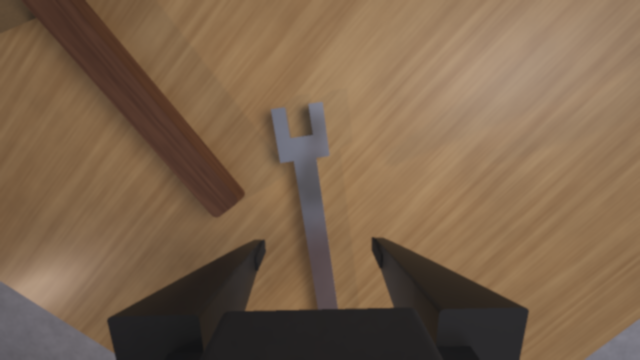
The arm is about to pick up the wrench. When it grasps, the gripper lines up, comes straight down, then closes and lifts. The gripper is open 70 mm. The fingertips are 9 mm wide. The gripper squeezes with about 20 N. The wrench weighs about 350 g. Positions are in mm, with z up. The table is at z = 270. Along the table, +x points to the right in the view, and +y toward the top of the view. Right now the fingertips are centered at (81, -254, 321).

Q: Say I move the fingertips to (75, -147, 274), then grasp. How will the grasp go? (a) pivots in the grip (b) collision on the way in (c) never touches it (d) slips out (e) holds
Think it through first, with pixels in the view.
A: Open fingertips: (263, 85) and (356, 84)
Their height above the table: 4 mm
Way in: clear.
Between the pads: nothing. They close 8 mm to the side of it.
Answer: c

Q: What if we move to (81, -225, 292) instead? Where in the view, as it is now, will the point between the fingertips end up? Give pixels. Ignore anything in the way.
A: (318, 190)

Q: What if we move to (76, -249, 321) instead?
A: (311, 237)

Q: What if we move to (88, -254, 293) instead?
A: (328, 227)

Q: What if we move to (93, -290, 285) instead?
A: (332, 263)

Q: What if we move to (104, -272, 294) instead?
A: (347, 249)

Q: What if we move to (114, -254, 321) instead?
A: (368, 244)

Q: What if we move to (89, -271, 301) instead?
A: (328, 252)
